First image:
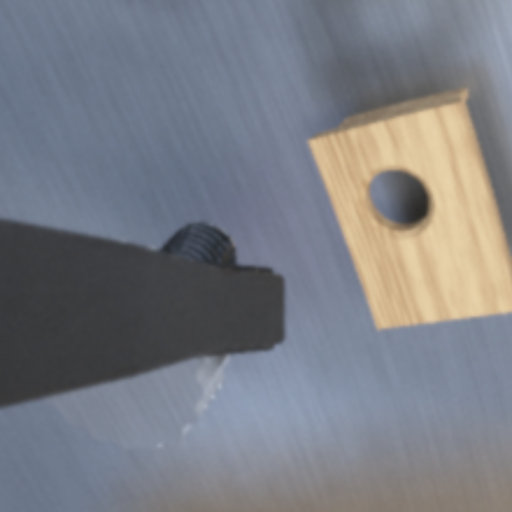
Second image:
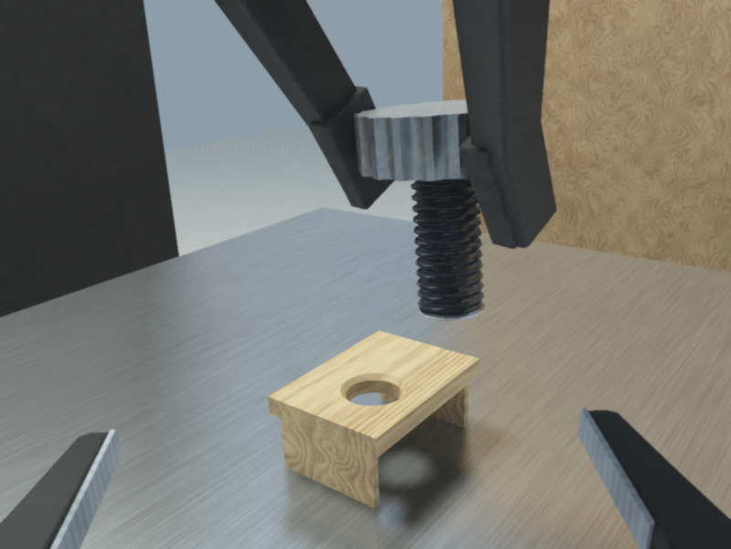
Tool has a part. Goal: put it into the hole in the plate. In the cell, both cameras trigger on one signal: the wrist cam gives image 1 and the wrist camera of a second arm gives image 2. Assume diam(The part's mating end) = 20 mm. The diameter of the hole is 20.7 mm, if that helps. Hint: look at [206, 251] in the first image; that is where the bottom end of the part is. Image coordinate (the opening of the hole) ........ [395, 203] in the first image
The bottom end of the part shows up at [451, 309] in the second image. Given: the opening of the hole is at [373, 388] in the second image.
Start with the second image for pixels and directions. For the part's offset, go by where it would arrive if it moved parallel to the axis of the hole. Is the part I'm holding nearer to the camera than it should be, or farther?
It's nearer than it should be.

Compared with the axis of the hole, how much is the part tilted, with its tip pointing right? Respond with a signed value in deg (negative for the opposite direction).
3

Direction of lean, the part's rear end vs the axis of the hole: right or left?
Left

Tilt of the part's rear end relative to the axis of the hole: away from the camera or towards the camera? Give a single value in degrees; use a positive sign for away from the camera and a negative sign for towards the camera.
2

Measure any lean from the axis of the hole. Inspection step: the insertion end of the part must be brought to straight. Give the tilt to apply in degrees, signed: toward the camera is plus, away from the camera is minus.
-2°

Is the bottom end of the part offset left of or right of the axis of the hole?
Right

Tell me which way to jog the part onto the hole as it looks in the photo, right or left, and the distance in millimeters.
Left, 26 millimeters

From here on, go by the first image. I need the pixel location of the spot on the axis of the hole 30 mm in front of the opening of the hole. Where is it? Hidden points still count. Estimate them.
[369, 243]

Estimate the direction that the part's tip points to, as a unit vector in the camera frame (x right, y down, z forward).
[0.40, -0.57, 0.71]

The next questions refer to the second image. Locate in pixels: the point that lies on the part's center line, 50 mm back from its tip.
[442, 140]

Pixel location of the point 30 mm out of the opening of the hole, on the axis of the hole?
[370, 313]

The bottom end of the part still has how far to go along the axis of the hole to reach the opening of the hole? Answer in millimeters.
45 mm

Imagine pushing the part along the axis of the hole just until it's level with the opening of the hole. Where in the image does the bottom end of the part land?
[450, 440]

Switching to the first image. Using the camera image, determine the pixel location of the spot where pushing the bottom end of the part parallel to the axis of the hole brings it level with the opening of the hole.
[267, 192]
